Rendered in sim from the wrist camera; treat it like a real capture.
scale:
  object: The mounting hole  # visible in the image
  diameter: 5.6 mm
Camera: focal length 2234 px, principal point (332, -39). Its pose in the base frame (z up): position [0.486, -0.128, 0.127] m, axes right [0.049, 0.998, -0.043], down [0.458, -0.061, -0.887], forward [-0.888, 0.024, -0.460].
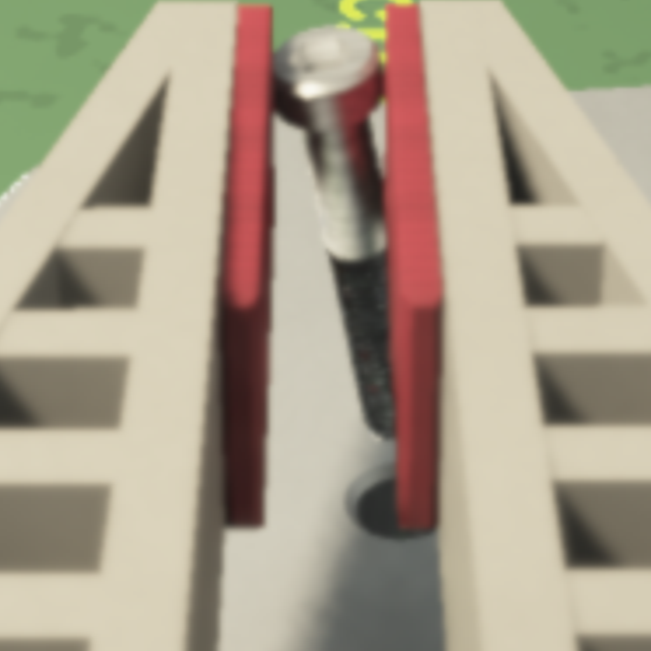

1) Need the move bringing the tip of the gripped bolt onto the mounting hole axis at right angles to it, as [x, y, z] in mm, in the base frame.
[2.3, 0.0, 0.0]
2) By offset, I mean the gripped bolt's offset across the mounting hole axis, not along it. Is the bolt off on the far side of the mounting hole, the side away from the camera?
Yes
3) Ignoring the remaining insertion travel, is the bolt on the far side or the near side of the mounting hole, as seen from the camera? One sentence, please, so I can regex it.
It is on the far side.
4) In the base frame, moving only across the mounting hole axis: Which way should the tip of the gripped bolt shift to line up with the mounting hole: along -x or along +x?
+x
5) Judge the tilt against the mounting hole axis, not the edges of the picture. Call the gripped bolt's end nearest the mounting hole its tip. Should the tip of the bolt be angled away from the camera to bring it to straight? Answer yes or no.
no
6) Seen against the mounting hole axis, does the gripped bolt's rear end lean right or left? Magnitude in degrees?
Left, 7°
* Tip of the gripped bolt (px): (396, 419)
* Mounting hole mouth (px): (401, 500)
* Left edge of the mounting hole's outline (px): (354, 501)
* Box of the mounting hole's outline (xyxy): [354, 469, 448, 532]
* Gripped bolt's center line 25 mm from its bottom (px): (326, 77)
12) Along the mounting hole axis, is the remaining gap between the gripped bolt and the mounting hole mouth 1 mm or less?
No
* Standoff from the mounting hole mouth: 4.2 mm
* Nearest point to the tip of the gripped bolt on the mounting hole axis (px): (399, 444)
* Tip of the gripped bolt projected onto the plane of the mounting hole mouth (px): (398, 474)
